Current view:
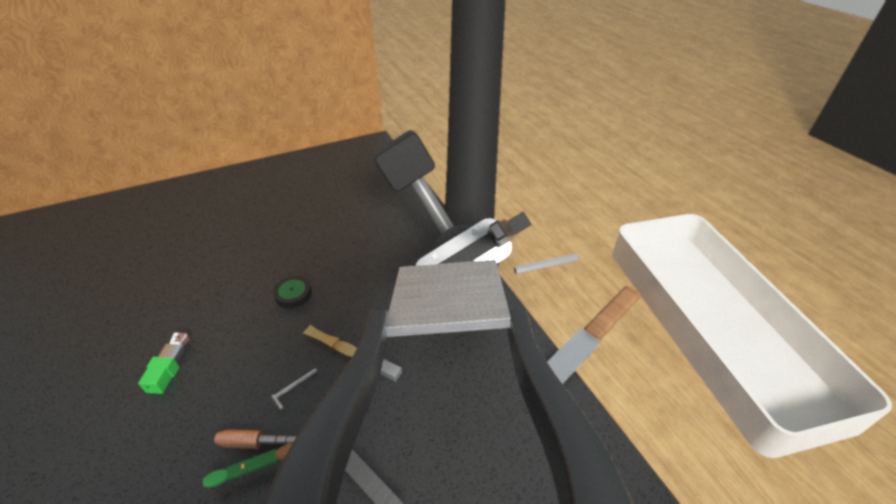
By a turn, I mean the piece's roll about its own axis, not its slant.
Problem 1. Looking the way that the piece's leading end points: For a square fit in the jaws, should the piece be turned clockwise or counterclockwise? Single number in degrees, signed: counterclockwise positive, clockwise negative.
-5
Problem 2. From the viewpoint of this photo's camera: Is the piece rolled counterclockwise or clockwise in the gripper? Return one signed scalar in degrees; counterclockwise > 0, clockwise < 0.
5
